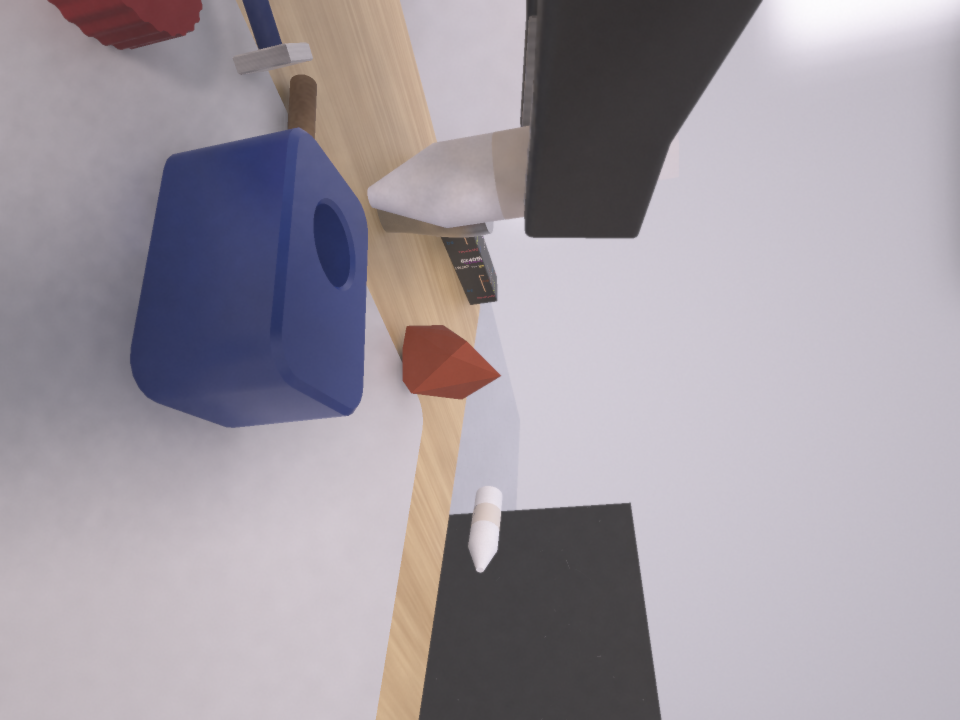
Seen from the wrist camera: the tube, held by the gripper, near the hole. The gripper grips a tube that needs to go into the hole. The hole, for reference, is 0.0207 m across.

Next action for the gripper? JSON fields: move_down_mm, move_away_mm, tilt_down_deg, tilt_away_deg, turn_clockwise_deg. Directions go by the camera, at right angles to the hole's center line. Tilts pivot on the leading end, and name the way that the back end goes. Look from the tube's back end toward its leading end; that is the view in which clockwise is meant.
{"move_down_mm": 9.4, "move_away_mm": 7.4, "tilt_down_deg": -1, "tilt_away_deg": 0, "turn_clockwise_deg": 0}
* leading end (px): [371, 197]
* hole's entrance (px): [336, 245]
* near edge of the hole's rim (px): [318, 249]
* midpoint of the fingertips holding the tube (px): [574, 171]
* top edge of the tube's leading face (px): [369, 187]
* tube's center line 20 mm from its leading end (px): [456, 183]
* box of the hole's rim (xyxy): [315, 202, 353, 286]
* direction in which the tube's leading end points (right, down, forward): [-0.98, 0.10, 0.20]
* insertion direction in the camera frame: [-0.97, 0.12, 0.20]
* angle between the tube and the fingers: 77.4°
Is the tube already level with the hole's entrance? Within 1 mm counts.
no
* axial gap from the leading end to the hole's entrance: 14 mm
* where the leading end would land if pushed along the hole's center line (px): [314, 207]
